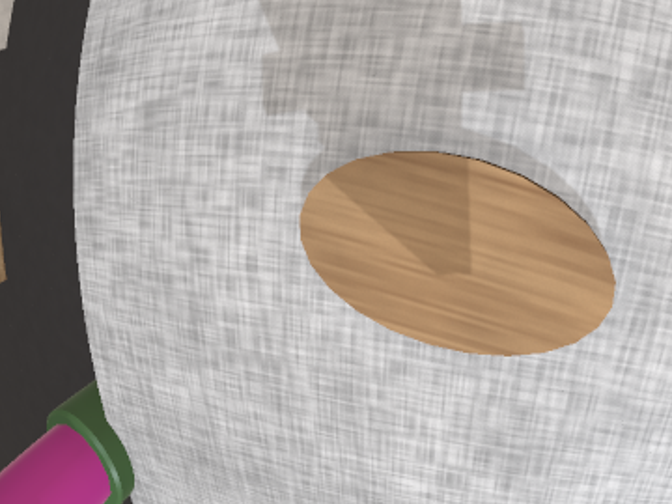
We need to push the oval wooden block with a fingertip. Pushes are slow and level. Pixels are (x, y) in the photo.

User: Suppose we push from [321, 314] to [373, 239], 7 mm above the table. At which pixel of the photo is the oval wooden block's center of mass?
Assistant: [453, 253]

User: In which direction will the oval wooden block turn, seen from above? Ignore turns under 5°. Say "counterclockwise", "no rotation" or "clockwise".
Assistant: clockwise
